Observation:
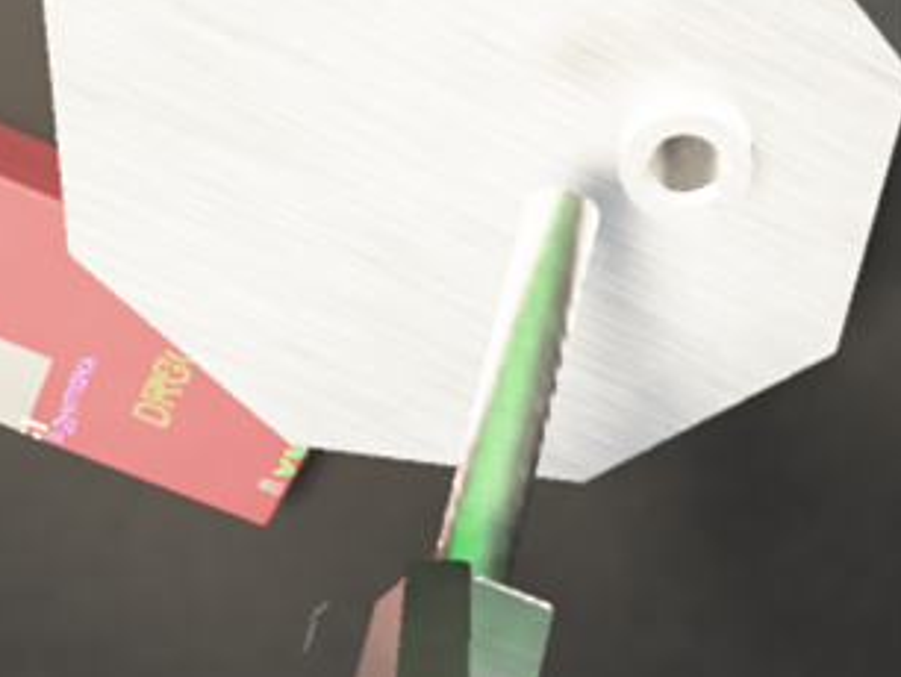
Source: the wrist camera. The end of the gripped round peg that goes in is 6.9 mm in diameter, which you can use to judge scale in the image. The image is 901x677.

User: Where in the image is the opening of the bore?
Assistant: (685, 169)

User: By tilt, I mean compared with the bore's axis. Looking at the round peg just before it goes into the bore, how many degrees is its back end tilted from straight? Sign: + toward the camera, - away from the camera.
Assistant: -16.5°

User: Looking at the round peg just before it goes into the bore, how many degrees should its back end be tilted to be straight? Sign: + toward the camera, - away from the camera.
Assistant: +16.5°

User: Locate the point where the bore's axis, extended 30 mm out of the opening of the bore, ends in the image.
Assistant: (670, 374)

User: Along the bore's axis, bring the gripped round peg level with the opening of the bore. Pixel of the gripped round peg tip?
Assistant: (570, 152)

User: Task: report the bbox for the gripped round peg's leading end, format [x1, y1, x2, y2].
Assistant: [527, 188, 597, 232]

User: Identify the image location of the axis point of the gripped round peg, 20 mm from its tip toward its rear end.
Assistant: (518, 387)

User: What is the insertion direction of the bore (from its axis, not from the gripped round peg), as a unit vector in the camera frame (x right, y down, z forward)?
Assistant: [0.12, -0.76, 0.64]

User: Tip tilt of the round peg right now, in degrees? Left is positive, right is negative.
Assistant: -6.3°

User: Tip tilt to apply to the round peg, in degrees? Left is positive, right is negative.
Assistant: +6.3°

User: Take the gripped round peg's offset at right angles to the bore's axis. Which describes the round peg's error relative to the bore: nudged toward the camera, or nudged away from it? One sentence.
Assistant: It's nudged toward the camera.

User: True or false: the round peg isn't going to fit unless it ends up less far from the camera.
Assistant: False

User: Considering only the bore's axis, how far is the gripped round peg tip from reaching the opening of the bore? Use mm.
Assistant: 9.3 mm

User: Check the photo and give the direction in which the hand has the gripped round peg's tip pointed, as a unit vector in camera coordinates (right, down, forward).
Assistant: [0.23, -0.90, 0.38]

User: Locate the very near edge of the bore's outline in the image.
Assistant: (689, 138)

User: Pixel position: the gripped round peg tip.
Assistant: (562, 210)

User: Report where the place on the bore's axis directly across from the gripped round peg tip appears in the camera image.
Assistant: (681, 228)
